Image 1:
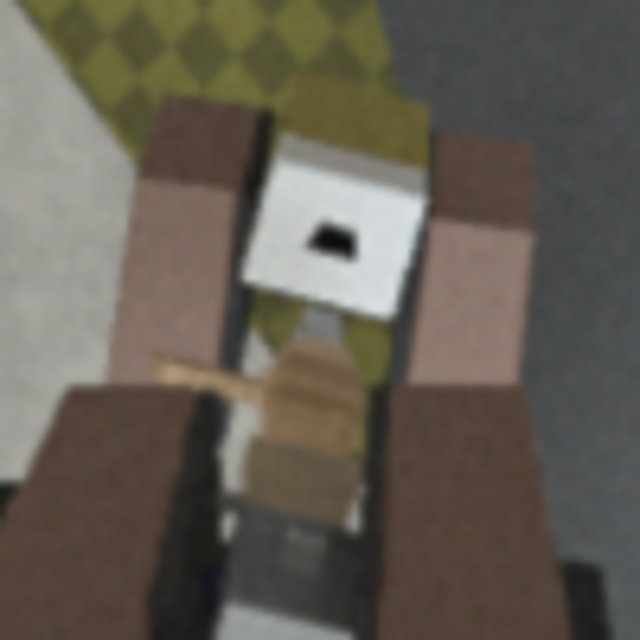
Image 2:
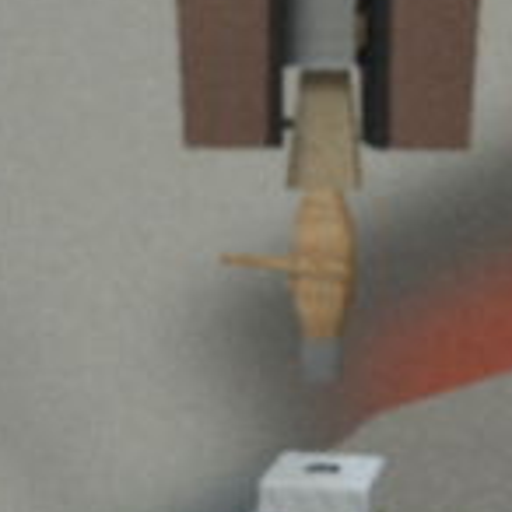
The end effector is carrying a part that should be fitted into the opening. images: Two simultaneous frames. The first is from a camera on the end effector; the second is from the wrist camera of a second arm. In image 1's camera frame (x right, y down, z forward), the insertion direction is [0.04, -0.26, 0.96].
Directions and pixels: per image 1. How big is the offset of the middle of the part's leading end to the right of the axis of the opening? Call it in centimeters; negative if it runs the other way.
0.0
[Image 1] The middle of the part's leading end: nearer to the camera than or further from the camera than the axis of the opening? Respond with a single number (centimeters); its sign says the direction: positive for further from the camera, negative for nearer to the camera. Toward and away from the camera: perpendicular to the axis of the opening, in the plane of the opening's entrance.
0.2
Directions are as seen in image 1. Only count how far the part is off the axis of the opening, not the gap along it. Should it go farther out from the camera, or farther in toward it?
Farther in toward the camera, 2 mm.
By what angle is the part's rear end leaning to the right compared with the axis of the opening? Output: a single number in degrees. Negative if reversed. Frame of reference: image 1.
0
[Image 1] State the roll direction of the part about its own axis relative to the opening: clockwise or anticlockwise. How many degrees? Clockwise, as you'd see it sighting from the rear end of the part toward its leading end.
Unclear from this view: somewhere between 6 degrees clockwise and 28 degrees anticlockwise. A closer look or another angle would help.
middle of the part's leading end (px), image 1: (322, 324)
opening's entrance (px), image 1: (333, 240)
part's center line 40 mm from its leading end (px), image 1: (287, 591)
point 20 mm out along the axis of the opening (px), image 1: (320, 342)
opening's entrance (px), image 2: (323, 468)
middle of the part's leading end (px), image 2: (322, 380)
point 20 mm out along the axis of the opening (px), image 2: (324, 309)
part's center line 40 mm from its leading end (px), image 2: (325, 48)
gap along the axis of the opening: 1.2 cm
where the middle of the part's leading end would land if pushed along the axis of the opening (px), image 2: (321, 474)
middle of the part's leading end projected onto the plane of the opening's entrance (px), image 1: (329, 266)
